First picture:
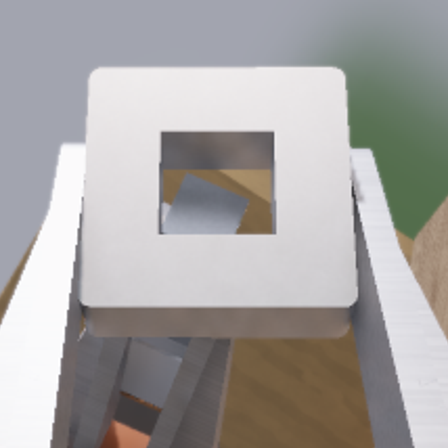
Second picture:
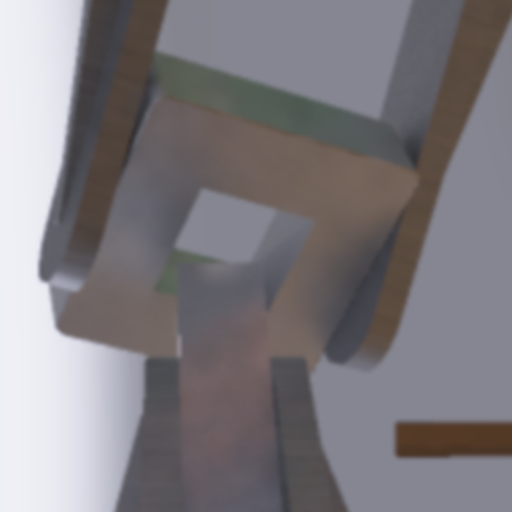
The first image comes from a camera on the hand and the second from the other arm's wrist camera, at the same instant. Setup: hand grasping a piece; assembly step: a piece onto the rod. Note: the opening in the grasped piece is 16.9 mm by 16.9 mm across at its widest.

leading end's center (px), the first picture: (217, 218)
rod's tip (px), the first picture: (204, 215)
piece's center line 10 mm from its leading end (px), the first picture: (217, 189)
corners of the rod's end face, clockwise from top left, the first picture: (186, 172), (249, 199), (223, 259), (159, 230)
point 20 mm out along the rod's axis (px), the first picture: (219, 168)
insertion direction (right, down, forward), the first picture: [-0.09, 0.39, 0.92]
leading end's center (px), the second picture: (234, 255)
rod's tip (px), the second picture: (219, 295)
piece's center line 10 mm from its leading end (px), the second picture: (221, 216)
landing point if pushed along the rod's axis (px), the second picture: (235, 283)
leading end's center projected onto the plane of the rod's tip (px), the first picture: (212, 231)
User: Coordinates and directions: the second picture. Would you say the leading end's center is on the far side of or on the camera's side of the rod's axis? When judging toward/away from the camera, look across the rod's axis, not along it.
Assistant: camera's side
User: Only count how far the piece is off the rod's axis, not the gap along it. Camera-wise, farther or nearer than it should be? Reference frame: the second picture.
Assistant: Nearer
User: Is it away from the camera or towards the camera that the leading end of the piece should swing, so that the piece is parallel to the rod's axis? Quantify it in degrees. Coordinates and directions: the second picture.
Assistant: 2° away
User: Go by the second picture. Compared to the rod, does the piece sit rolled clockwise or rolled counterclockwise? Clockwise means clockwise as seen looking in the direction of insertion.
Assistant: counterclockwise
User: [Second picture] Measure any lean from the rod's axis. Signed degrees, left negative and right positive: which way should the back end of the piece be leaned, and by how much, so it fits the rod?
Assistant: +8°
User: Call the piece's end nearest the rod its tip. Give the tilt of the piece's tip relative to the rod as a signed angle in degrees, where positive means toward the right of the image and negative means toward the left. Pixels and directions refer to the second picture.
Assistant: +8°
